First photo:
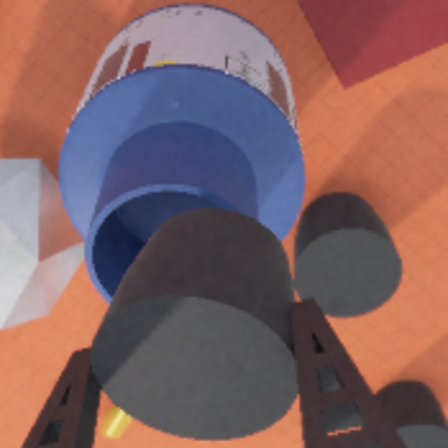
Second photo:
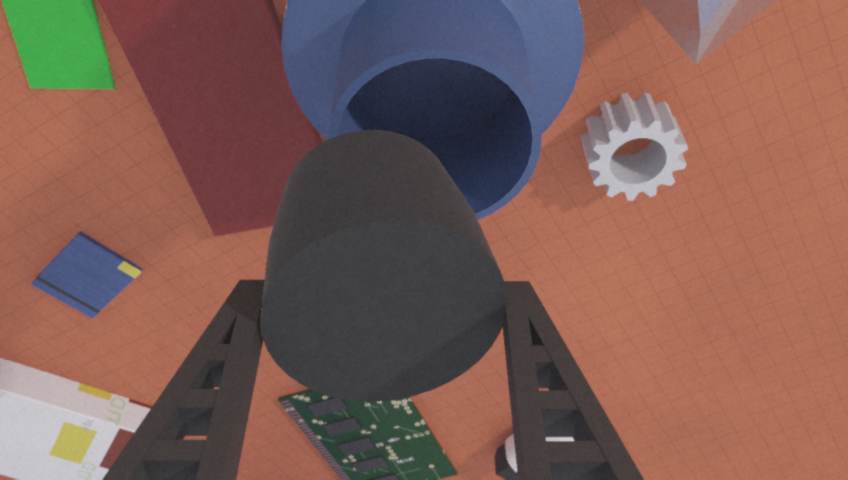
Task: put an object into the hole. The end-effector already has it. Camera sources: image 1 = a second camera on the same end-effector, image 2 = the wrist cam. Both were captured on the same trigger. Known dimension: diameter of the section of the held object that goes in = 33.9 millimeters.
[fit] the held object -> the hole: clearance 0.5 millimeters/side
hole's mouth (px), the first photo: (171, 260)
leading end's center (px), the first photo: (217, 267)
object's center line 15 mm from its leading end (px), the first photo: (205, 319)
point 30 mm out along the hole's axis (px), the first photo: (161, 355)
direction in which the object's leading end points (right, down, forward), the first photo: [0.13, -0.65, 0.74]
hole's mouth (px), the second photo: (434, 146)
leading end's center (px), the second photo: (367, 201)
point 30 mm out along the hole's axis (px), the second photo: (437, 257)
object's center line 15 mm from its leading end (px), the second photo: (376, 257)
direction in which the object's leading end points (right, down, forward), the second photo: [-0.14, -0.62, 0.77]
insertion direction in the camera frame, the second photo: [0.00, -0.65, 0.76]
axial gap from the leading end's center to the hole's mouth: 12 mm
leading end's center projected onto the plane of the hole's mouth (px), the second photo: (370, 162)
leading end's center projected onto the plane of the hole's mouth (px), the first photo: (218, 234)
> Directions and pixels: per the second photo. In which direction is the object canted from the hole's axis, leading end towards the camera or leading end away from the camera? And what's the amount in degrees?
2° away
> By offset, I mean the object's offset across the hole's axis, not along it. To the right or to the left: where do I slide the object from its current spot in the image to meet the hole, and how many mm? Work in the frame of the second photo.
To the right, 11 mm
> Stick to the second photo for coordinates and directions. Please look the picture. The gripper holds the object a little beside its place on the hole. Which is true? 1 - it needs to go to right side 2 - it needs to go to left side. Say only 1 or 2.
1
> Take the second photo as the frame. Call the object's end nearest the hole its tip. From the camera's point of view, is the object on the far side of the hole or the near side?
The far side
